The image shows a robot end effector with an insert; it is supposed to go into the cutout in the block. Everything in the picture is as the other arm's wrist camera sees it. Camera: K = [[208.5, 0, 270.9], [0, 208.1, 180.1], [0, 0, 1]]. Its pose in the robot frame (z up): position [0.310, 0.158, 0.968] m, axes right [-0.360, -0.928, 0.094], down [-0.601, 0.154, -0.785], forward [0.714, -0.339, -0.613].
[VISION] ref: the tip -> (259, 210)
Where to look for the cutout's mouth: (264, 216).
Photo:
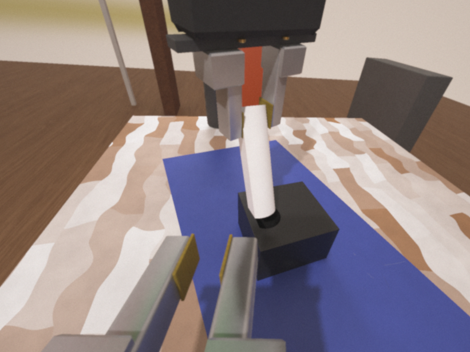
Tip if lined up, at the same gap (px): (266, 204)

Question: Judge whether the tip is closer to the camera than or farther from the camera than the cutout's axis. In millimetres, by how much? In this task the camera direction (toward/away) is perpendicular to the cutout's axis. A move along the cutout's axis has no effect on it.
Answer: 9 mm closer

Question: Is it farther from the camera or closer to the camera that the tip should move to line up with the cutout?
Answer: Farther

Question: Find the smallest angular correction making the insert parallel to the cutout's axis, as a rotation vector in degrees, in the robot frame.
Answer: [3, -20, 0]

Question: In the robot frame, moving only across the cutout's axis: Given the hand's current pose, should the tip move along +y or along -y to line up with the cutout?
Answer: -y
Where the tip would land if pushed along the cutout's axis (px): (258, 221)
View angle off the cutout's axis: 42 deg

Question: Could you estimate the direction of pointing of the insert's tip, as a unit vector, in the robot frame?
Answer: [-0.35, -0.05, -0.94]
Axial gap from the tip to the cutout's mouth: 17 mm
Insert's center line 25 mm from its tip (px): (256, 186)

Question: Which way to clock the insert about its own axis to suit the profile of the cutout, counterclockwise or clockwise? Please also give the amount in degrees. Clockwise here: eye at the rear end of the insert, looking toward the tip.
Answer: 0 deg

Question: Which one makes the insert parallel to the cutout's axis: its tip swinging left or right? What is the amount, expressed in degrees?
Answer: 11 deg left
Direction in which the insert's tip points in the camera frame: [0.09, 0.93, 0.34]

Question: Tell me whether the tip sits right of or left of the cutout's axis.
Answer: Left

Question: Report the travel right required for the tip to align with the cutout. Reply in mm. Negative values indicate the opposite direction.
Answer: 6
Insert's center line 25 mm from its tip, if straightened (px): (261, 191)

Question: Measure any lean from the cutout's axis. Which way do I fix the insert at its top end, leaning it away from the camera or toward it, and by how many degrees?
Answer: Toward the camera, 18°

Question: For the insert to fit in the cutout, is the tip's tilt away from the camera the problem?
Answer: No

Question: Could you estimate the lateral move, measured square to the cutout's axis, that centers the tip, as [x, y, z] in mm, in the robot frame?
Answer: [5.9, -8.7, 0.0]
